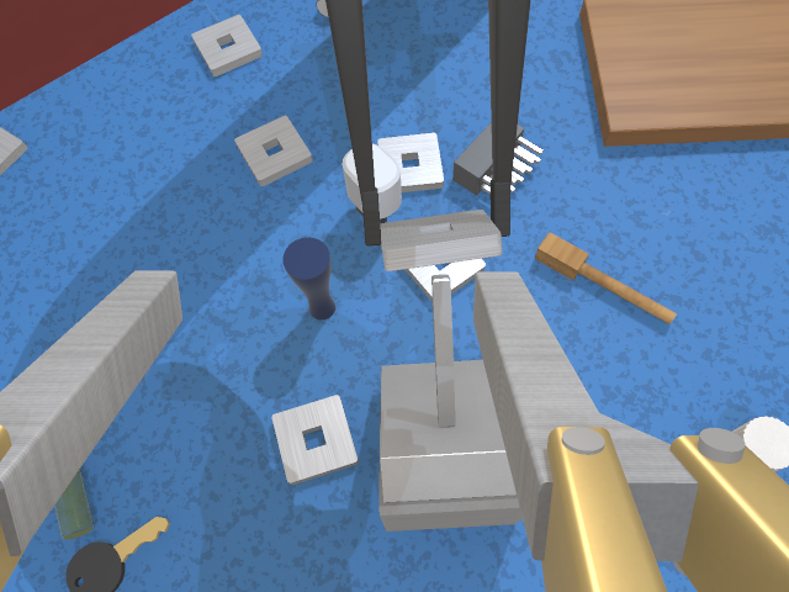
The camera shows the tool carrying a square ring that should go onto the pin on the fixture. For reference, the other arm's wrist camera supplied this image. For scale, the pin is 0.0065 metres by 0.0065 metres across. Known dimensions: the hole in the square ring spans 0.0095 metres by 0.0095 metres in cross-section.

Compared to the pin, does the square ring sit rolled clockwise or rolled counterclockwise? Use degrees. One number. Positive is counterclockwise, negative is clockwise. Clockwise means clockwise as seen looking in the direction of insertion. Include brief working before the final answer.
Across its leading end, its midline runs from (383, 256) to (493, 240)
Matched to the pin, that would run from (383, 256) to (493, 241)
So it's rolled about 1° counterclockwise
Answer: 1
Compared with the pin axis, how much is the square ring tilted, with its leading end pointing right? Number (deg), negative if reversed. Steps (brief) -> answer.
Leading end at (438, 248)
10 mm back along its center line: (434, 216)
If it were straight, that would be at (437, 216)
The difference has a component of 2.4 px left
At about 3.36 px/mm, that's 2.4 / 3.36 = 0.7 mm
Its rear end leans asin(0.7 / 10) = 4° that way, so its leading end points right
Answer: 4
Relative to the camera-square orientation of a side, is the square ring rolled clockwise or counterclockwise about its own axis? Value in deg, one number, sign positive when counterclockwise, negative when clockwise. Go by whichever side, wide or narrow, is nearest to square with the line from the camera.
4
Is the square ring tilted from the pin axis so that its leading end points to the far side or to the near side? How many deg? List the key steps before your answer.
Leading end at (438, 248)
10 mm back along its center line: (434, 216)
If it were straight, that would be at (437, 216)
The difference has a component of 0.1 px to the near side
At about 0.71 px/mm, that's 0.1 / 0.71 = 0.1 mm
Its rear end leans asin(0.1 / 10) = 1° that way, so its leading end points to the far side
Answer: far side, 1°
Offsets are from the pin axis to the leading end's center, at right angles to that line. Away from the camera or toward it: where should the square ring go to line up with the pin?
Away from it
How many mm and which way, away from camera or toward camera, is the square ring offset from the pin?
35.8 mm toward the camera.
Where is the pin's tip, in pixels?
(440, 276)
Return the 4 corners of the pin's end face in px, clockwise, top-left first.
(433, 275), (446, 274), (448, 278), (434, 278)
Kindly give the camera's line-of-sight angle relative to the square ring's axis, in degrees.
74°
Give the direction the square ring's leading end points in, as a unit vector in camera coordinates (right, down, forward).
[0.14, 0.93, 0.33]
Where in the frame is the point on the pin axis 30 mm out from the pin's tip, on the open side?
(437, 194)
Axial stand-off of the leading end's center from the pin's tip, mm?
19.9 mm
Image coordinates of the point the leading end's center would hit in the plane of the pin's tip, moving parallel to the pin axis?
(440, 310)
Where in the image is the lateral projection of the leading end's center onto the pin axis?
(438, 222)
